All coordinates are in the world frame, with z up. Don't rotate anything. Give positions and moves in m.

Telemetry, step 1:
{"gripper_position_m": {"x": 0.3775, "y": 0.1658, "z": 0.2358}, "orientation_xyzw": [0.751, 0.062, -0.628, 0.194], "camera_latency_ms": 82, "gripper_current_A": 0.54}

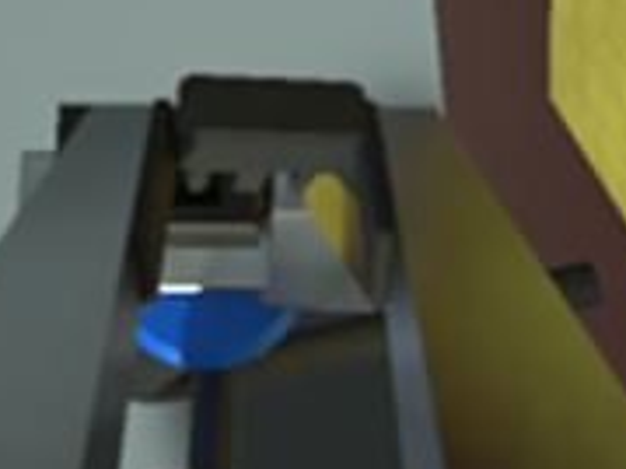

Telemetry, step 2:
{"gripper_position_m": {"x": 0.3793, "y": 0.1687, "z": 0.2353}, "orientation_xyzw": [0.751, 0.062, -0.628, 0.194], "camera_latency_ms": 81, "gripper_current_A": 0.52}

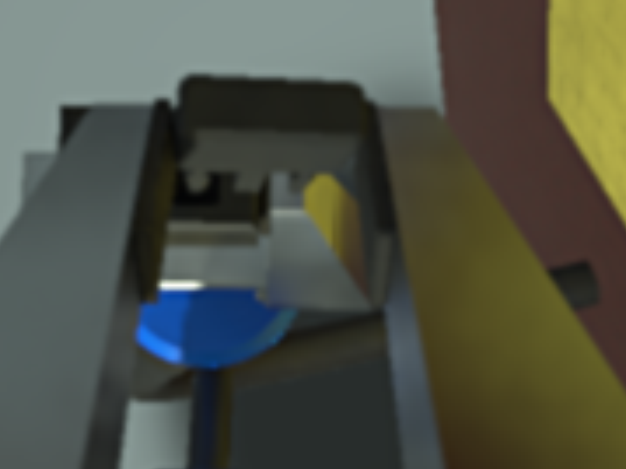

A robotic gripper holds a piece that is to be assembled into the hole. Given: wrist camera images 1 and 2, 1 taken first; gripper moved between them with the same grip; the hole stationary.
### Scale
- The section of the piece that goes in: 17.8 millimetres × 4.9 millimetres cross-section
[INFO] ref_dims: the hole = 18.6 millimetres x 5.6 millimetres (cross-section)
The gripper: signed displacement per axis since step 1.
{"x": 0.0018, "y": 0.0029, "z": -0.0005}
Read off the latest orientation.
[0.751, 0.062, -0.628, 0.194]
